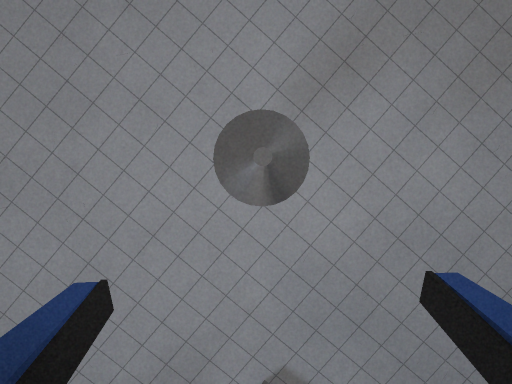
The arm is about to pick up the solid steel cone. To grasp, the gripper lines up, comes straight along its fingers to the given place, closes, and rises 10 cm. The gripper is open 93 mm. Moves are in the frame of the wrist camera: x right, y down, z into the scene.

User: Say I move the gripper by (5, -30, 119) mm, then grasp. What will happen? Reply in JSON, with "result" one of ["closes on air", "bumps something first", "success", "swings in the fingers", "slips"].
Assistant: {"result": "slips"}
